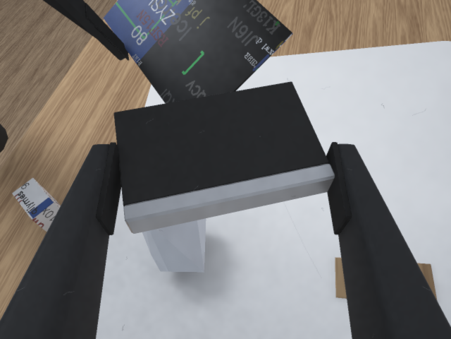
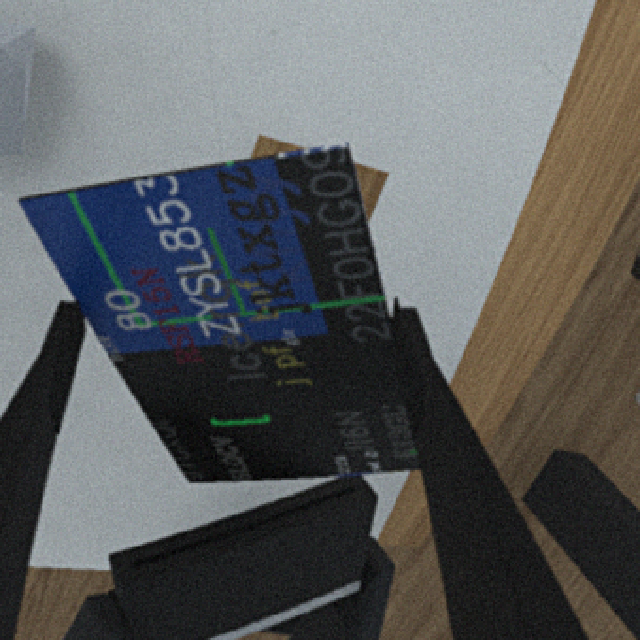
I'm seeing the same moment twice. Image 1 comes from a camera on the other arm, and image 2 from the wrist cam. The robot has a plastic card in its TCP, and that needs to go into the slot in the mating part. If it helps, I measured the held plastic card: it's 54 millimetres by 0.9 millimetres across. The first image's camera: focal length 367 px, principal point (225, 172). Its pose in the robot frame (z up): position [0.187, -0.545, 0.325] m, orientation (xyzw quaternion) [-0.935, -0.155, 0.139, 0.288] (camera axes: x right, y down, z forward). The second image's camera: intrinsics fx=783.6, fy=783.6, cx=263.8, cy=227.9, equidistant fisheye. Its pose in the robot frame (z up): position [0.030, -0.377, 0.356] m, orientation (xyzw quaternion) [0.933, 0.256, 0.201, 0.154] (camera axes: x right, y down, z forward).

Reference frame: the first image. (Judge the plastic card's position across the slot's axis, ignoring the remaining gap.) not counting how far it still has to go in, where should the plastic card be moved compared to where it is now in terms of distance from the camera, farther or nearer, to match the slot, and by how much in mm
nearer, 5.2 mm

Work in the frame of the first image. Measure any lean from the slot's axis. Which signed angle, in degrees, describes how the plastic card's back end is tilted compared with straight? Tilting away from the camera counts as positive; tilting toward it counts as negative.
-4.5°

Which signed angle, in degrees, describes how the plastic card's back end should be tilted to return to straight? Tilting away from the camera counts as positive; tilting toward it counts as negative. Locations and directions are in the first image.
+4.5°

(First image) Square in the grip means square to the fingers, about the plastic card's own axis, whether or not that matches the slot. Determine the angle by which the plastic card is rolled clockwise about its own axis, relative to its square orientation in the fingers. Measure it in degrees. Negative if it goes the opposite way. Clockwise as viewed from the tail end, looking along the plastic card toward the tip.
7.0

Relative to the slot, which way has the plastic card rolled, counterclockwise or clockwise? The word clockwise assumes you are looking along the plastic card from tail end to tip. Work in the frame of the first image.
Clockwise

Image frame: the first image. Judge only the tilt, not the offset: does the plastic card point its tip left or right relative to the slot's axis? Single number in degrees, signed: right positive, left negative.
18.6

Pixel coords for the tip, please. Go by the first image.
(239, 87)

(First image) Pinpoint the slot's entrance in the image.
(206, 105)

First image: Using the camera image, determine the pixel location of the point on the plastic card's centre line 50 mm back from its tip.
(175, 15)

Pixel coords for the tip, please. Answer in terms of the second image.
(302, 477)

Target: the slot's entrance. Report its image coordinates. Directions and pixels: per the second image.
(248, 526)

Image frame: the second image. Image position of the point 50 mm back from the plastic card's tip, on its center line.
(238, 332)

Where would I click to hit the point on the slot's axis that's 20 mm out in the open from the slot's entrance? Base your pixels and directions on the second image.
(250, 468)

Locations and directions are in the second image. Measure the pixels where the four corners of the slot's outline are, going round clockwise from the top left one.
(133, 561), (350, 486), (354, 491), (136, 567)

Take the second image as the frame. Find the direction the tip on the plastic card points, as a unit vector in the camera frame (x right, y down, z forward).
[0.26, 0.74, 0.61]

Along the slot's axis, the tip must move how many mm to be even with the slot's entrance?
7.9 mm

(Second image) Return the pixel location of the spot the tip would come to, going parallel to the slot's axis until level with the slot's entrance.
(300, 499)

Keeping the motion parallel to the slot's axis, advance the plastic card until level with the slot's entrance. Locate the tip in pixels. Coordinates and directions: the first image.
(244, 102)
